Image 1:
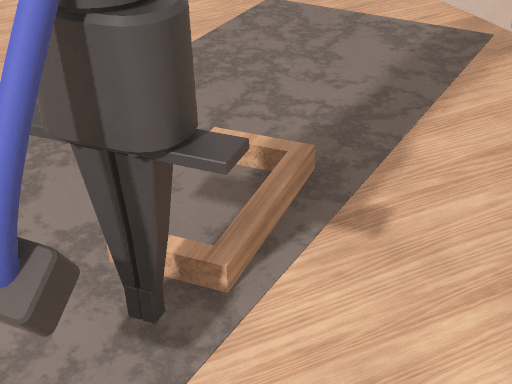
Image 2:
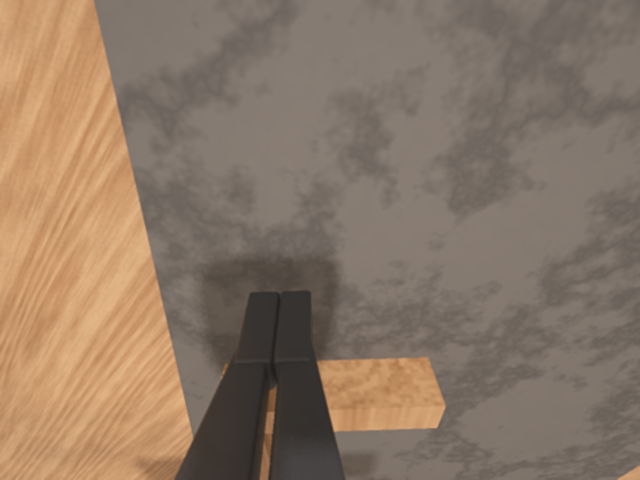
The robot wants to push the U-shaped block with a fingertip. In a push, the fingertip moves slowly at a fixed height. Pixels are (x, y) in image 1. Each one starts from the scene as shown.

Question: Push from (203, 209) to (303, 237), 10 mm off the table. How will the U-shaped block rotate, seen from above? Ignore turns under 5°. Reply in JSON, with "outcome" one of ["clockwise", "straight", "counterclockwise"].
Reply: {"outcome": "counterclockwise"}

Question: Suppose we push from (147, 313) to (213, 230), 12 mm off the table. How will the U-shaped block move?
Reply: It slides along with almost no turn.

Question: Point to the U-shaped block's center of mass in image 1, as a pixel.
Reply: (239, 202)
